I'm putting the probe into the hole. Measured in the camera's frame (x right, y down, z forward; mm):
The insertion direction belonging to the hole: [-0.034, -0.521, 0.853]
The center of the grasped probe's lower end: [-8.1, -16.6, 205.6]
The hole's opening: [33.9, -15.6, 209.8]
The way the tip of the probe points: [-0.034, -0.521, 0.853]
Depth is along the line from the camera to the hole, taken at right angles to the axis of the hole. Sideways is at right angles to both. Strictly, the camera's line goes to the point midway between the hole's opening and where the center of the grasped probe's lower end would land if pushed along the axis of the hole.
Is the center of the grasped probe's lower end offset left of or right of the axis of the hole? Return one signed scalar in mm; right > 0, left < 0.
-41
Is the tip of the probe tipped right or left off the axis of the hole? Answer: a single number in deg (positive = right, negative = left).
0
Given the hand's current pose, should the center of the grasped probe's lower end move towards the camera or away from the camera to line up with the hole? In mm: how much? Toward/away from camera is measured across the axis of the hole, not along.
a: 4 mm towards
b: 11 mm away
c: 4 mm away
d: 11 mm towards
b
